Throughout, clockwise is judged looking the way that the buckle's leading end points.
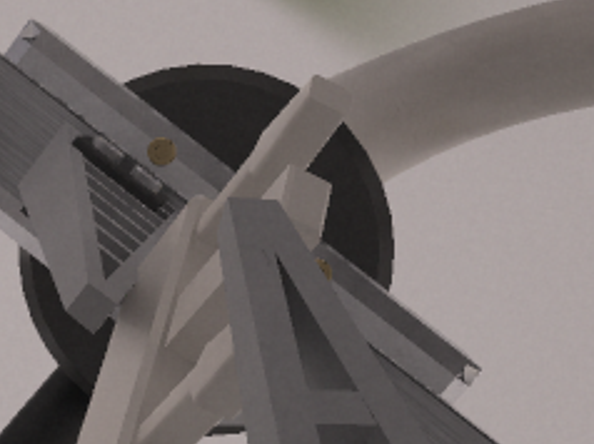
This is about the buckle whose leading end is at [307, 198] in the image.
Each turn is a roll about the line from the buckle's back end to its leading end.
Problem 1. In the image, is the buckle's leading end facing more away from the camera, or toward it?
Toward
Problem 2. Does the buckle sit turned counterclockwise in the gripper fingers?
No
